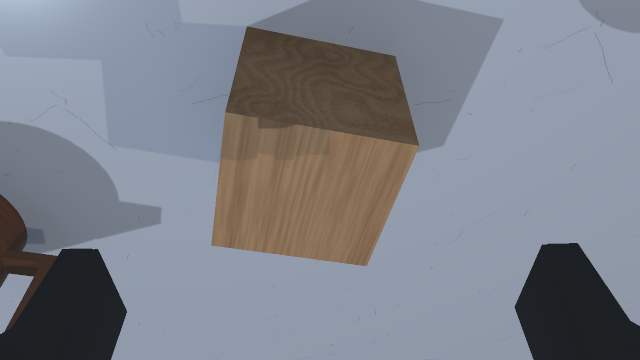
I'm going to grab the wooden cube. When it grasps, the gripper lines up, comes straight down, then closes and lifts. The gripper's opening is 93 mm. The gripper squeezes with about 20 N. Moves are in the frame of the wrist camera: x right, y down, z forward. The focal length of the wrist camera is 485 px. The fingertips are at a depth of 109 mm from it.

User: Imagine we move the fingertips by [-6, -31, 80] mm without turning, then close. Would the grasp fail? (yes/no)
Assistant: no

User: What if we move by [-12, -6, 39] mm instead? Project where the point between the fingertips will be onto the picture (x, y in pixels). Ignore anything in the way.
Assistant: [282, 233]

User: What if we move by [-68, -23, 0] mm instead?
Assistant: [21, 175]

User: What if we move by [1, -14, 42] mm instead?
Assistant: [323, 207]

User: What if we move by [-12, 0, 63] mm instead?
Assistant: [287, 243]

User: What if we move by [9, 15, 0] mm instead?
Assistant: [362, 346]

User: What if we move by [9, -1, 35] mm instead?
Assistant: [351, 253]

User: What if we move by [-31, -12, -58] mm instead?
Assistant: [31, 273]
